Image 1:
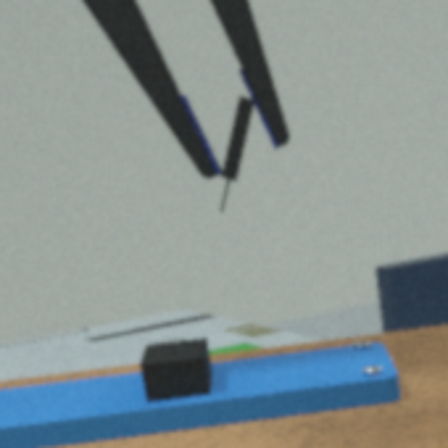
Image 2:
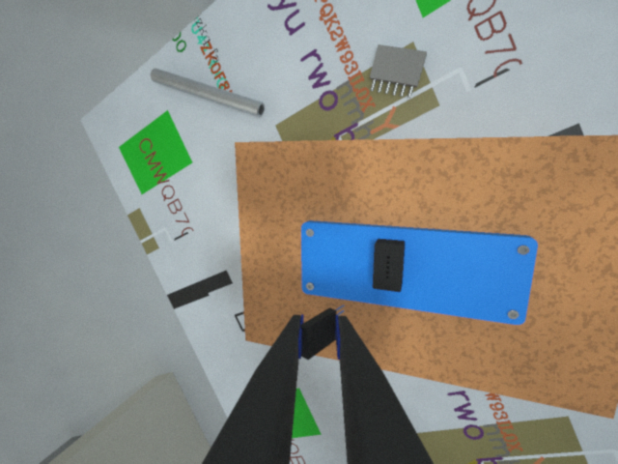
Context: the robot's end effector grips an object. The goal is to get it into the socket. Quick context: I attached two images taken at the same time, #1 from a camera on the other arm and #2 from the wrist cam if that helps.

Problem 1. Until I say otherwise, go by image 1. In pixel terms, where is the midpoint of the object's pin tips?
[221, 210]
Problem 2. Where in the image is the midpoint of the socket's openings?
[174, 350]
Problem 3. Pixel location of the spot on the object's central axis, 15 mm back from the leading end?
[236, 145]
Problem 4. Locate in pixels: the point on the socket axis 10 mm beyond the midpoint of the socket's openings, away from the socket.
[166, 306]
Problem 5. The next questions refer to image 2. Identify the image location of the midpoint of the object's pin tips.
[343, 316]
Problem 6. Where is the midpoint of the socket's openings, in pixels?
[387, 267]
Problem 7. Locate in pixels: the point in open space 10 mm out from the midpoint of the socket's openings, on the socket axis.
[385, 274]
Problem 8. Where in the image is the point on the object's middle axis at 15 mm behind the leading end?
[321, 331]
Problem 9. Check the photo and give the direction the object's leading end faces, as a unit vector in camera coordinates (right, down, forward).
[0.66, -0.20, 0.72]
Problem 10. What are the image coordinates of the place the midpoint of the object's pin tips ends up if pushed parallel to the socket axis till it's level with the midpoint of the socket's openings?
[356, 291]
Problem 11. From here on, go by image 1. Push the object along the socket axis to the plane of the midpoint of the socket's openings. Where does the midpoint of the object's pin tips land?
[240, 331]
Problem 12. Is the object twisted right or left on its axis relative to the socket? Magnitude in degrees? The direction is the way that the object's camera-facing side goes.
0°
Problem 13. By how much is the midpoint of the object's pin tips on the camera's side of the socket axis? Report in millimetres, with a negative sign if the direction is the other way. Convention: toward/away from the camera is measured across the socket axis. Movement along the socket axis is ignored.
-13.9
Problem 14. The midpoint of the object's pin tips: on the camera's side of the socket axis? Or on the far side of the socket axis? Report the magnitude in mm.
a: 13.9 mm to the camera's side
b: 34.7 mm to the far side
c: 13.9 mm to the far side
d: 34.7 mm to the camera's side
c
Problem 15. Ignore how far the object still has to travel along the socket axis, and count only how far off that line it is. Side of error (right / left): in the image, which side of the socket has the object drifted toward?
Right
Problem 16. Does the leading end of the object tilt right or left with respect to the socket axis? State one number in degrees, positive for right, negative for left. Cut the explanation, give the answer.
-22
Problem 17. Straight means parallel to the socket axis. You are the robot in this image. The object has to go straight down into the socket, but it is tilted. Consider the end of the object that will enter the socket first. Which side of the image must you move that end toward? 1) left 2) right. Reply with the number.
2
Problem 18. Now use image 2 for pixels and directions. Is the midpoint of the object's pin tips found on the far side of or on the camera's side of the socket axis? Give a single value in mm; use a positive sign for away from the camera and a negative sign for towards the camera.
+18.9
